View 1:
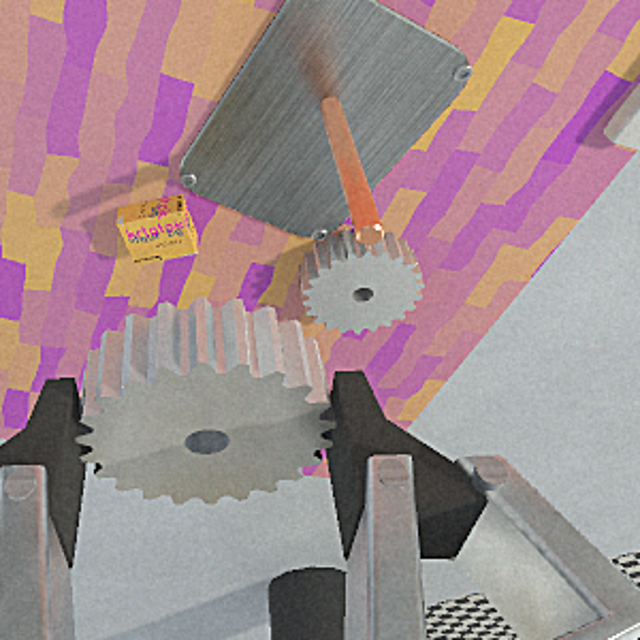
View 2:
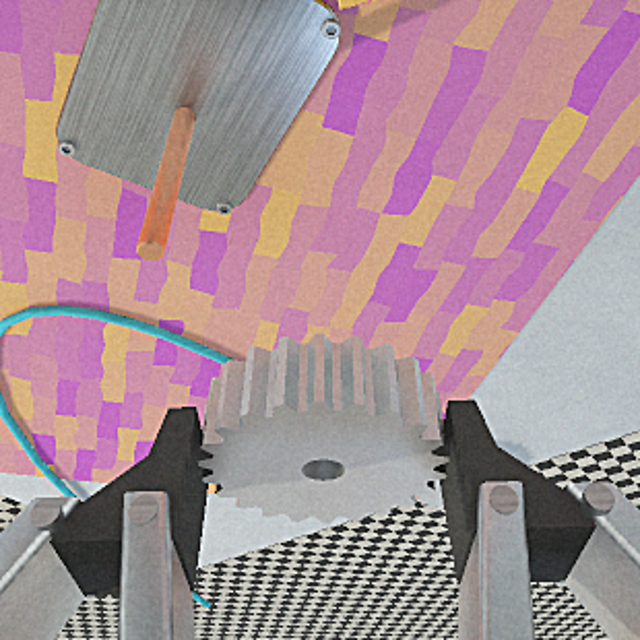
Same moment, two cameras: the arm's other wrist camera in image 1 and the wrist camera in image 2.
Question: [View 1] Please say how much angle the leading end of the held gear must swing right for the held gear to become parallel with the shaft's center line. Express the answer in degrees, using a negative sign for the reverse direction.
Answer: +1
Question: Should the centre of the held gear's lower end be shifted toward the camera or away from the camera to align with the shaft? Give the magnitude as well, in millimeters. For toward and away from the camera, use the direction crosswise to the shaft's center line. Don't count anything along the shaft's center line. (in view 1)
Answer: away, 10.4 mm
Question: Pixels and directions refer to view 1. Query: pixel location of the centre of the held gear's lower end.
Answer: (204, 376)
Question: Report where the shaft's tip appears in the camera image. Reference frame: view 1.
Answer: (370, 236)
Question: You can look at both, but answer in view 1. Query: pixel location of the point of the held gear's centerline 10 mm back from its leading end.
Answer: (206, 423)
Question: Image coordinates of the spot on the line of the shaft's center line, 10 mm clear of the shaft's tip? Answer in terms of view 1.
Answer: (379, 265)
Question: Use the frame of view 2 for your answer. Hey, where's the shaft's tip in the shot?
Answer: (149, 252)
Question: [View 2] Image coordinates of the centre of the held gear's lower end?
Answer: (323, 404)
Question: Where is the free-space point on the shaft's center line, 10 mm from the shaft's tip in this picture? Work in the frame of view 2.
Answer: (141, 283)
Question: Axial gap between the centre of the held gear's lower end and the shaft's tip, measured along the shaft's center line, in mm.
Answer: 41.3 mm
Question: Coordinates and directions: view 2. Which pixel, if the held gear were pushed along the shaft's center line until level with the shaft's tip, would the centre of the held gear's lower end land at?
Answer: (320, 257)
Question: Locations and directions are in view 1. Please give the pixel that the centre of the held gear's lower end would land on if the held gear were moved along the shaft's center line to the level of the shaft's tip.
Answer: (201, 231)
